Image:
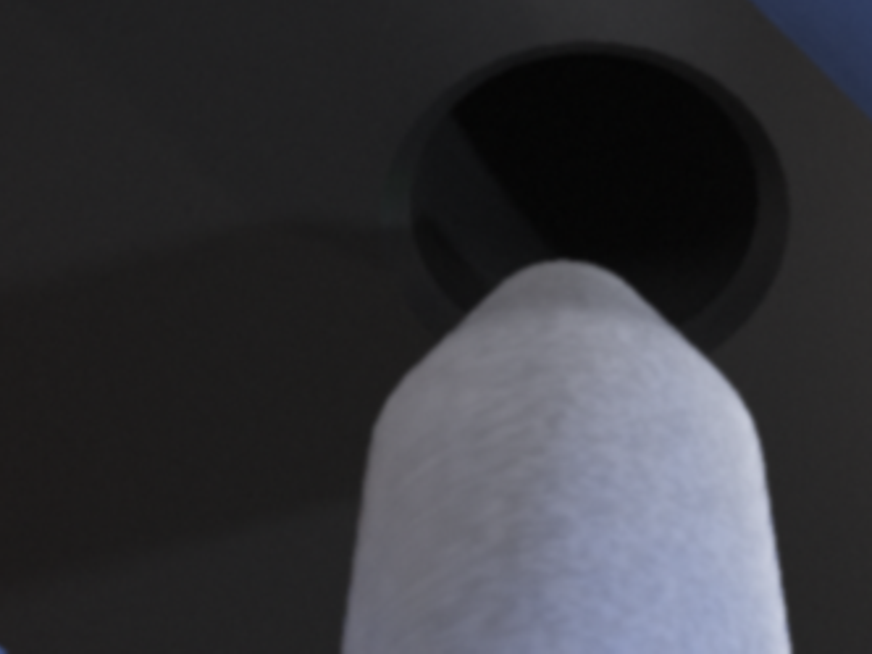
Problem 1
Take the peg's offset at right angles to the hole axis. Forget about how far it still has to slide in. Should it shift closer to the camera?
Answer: Yes
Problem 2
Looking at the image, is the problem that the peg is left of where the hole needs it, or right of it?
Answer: It's left of it.
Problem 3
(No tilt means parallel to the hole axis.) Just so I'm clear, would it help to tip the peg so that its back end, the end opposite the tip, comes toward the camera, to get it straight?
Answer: No
